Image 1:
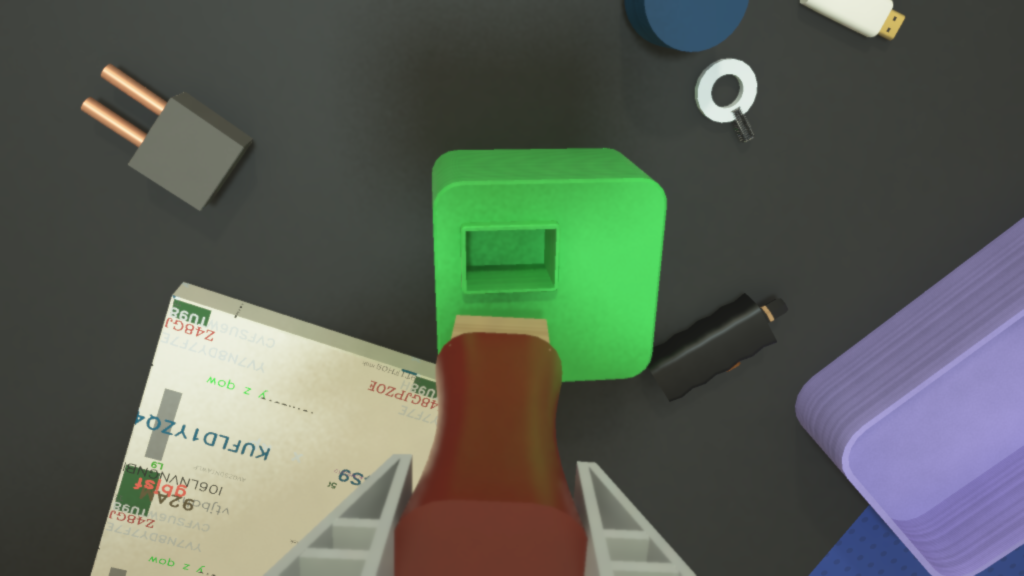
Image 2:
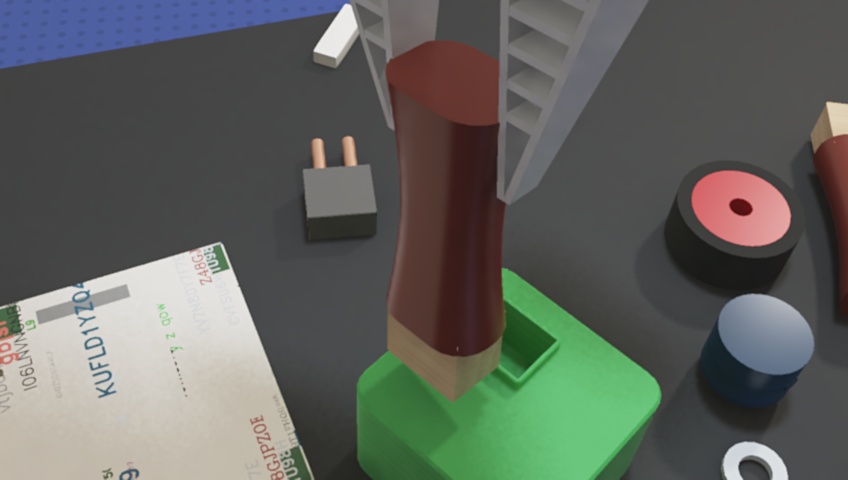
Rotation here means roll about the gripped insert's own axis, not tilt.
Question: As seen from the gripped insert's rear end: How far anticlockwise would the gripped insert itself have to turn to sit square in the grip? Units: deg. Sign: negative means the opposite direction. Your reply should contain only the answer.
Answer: 0
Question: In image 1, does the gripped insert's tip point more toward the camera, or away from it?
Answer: Away
